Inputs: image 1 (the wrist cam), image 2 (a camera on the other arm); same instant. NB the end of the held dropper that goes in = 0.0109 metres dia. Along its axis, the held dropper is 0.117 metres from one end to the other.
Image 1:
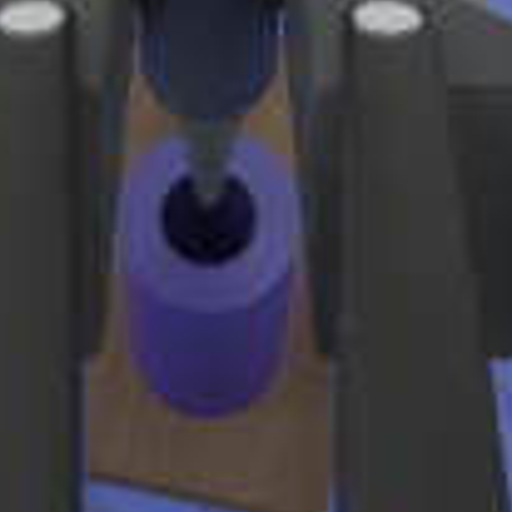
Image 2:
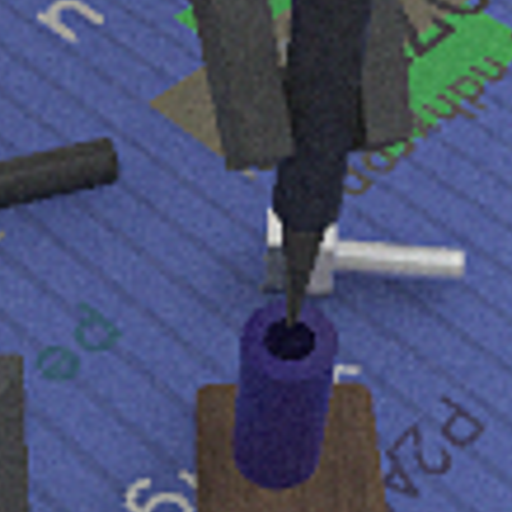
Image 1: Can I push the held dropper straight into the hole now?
Yes. It's lined up and straight, so slide it straight in.
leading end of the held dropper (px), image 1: (208, 198)
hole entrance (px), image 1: (208, 216)
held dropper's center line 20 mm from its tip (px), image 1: (208, 132)
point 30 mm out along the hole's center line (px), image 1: (209, 119)
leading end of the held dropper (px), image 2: (291, 323)
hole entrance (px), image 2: (289, 339)
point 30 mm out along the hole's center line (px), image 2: (299, 257)
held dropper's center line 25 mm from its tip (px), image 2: (300, 253)
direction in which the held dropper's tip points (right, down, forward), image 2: [-0.07, 0.69, 0.72]
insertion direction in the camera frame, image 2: [-0.07, 0.69, 0.72]
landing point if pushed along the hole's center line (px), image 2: (289, 339)
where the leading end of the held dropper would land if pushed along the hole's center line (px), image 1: (208, 216)
